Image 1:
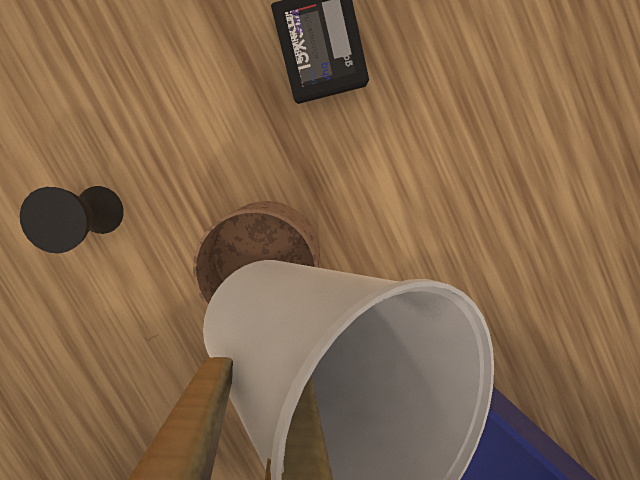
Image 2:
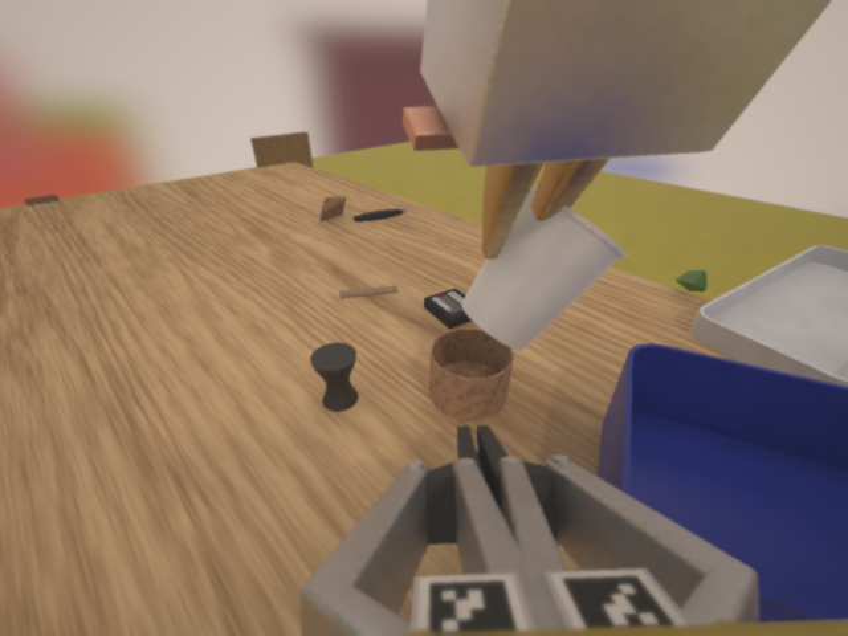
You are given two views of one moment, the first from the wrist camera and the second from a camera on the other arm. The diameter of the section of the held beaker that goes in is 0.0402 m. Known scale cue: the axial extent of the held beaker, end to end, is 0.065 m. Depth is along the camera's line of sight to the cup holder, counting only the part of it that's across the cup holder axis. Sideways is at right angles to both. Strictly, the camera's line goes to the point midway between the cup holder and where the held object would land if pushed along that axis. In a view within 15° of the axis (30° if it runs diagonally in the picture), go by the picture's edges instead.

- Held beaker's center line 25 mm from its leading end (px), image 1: x=302, y=348
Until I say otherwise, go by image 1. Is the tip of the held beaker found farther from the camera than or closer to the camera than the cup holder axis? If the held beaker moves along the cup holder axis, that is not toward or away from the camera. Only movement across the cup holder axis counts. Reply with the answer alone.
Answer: Farther
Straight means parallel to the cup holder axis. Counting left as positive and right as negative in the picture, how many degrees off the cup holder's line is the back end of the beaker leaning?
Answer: -30.4°
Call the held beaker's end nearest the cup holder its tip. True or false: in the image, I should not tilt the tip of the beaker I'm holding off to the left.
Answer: True
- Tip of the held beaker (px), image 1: x=263, y=319
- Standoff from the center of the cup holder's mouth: 23.4 mm
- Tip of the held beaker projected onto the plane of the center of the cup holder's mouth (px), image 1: x=272, y=297
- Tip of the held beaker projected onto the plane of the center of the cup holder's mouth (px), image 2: x=489, y=359
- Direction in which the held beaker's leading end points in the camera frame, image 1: [-0.55, -0.15, 0.82]
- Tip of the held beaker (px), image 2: x=493, y=325
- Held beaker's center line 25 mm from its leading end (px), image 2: x=522, y=287
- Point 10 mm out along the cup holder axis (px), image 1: x=250, y=279
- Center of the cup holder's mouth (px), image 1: x=255, y=271
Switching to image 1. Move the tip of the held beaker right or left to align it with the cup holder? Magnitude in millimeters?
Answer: 10.3 mm left
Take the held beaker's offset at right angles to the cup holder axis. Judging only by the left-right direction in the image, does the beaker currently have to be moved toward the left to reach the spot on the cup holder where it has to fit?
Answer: Yes
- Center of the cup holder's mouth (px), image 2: x=471, y=351
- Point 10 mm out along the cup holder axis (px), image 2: x=472, y=337
